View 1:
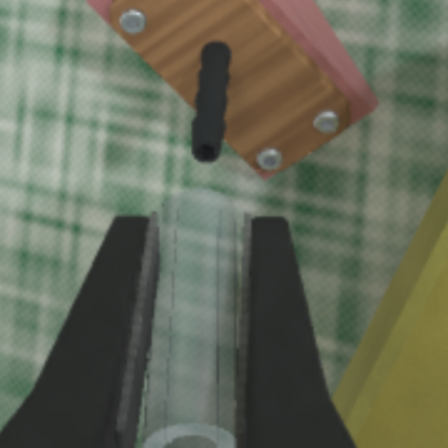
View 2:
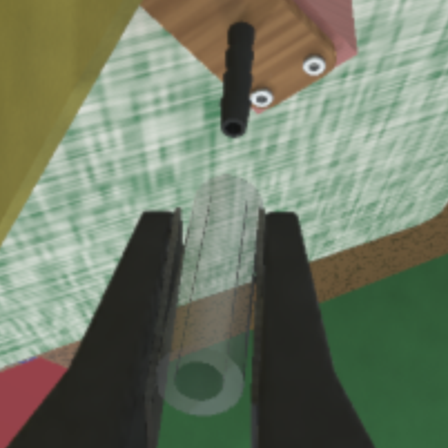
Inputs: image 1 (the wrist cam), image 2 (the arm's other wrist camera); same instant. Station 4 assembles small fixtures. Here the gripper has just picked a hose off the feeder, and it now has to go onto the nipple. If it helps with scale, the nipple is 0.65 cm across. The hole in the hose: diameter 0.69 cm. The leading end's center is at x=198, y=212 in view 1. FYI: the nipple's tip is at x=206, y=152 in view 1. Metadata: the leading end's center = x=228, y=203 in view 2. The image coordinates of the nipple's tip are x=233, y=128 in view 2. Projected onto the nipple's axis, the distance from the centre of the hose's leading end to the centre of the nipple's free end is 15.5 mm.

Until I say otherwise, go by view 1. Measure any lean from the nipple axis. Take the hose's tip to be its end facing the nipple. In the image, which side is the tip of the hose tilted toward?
Left
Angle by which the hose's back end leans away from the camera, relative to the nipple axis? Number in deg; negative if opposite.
9
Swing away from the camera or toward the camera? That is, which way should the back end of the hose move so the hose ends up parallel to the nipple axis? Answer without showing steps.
Toward
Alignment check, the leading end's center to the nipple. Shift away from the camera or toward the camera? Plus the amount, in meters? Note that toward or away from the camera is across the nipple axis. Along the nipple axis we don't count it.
Away, 0.0019 m
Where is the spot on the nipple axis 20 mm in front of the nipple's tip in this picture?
x=196, y=244
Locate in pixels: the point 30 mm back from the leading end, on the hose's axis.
x=191, y=421
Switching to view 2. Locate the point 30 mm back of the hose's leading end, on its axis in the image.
x=202, y=359
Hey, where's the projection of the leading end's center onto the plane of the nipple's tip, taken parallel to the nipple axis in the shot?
x=234, y=135
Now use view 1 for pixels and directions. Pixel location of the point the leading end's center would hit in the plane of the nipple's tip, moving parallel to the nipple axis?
x=205, y=143
